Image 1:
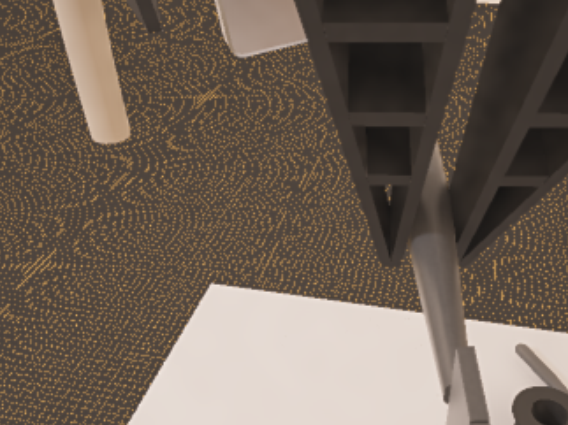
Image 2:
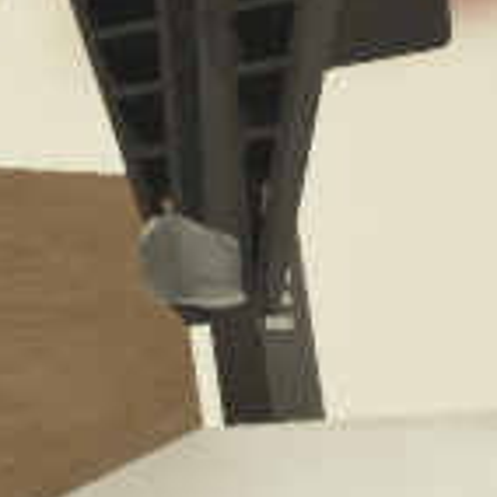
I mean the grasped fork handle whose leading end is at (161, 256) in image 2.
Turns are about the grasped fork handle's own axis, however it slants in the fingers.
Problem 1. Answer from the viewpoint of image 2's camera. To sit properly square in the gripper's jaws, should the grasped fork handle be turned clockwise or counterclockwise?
counterclockwise
